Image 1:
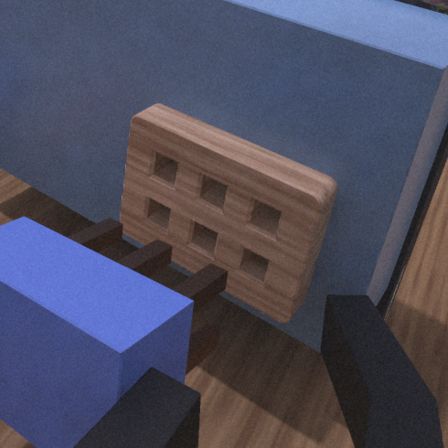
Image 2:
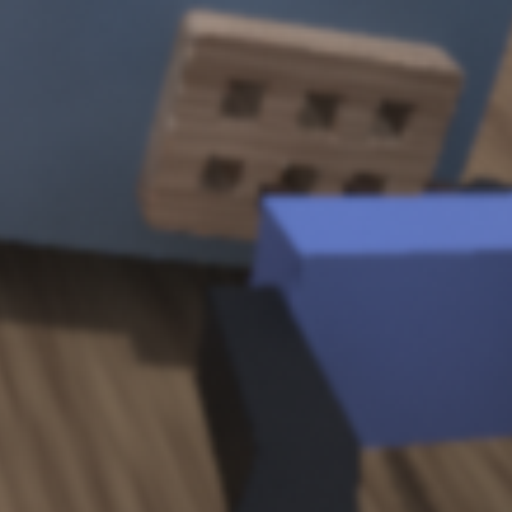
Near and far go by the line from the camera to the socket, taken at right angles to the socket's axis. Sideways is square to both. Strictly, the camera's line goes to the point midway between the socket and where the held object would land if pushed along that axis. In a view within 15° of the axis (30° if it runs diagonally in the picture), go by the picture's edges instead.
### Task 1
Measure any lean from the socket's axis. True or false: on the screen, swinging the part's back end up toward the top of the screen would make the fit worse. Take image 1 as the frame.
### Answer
True
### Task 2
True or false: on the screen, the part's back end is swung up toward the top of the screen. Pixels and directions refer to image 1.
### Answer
True
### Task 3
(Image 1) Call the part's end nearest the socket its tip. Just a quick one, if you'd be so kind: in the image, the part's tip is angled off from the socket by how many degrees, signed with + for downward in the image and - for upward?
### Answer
+7°
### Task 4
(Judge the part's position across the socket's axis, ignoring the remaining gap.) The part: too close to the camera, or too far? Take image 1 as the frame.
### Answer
Too far
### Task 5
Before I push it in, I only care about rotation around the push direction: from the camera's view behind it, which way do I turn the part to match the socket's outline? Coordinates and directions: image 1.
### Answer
Clockwise
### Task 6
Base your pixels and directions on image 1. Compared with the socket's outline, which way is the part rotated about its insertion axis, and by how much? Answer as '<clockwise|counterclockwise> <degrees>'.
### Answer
counterclockwise 8
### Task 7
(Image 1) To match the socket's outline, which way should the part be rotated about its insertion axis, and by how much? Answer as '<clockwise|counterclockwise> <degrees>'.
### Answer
clockwise 8
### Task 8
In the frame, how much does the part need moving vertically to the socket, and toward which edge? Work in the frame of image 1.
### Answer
3.2 mm, toward the top edge
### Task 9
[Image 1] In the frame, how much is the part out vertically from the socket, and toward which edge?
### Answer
3.2 mm, toward the bottom edge
